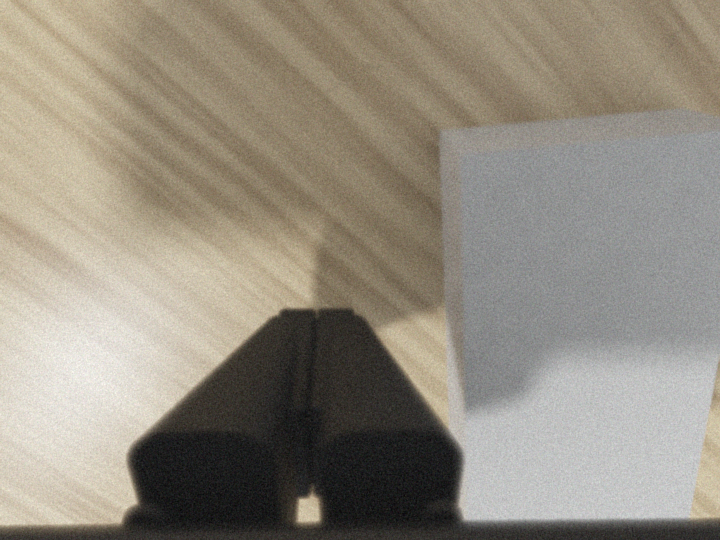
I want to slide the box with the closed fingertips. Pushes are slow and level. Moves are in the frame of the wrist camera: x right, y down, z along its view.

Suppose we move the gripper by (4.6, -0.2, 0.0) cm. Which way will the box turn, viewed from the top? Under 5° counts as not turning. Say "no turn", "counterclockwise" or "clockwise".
no turn

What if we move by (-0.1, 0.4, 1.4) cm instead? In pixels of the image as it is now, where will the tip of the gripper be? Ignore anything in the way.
(316, 359)

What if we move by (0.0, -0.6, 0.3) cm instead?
(319, 318)
